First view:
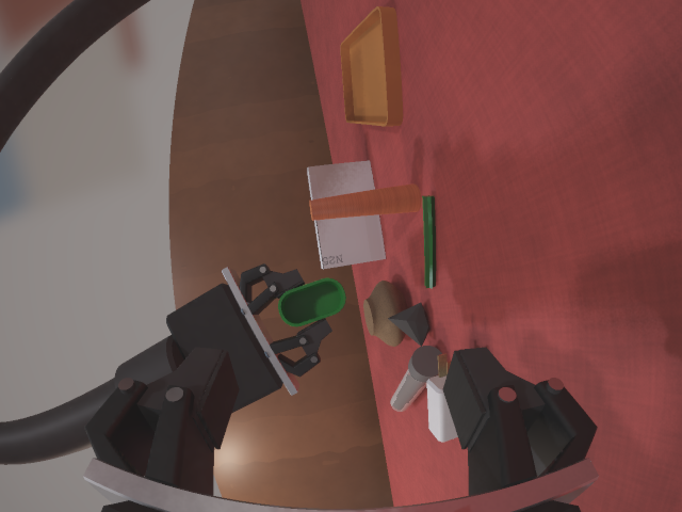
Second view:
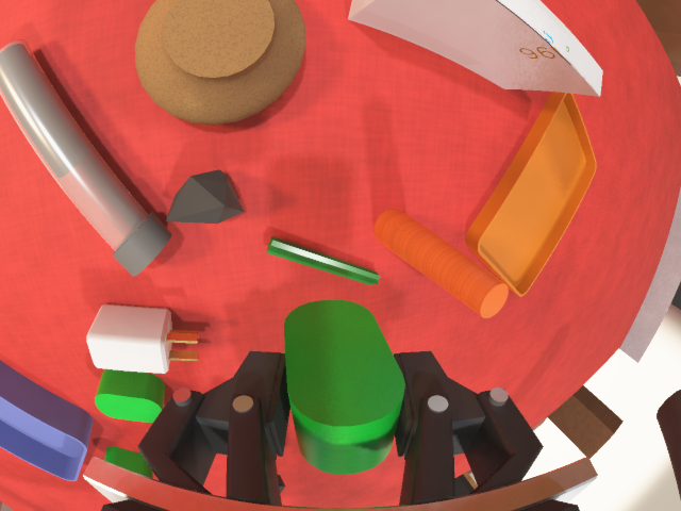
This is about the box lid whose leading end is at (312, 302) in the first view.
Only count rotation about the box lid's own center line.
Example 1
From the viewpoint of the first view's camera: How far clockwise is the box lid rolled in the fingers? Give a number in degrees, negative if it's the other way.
11
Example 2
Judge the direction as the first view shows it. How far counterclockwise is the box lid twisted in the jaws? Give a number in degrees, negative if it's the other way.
-11
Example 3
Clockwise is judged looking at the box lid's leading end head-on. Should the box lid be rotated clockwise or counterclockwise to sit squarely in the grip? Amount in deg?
11 degrees counterclockwise
